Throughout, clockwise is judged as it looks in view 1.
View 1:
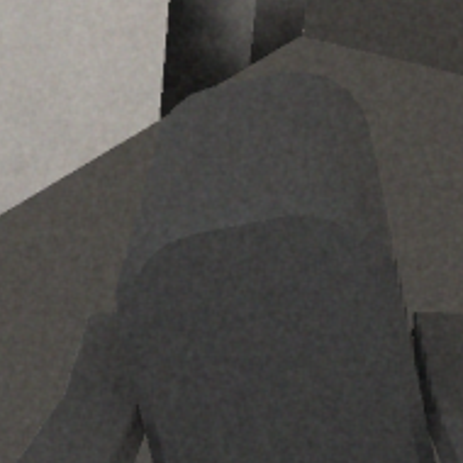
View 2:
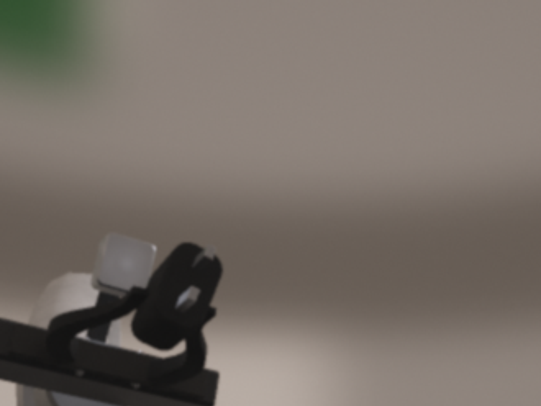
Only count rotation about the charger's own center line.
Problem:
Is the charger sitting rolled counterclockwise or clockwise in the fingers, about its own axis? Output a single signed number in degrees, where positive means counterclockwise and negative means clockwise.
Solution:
+12
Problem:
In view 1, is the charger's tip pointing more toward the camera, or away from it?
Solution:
Away
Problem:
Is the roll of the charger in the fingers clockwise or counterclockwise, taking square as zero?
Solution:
Counterclockwise
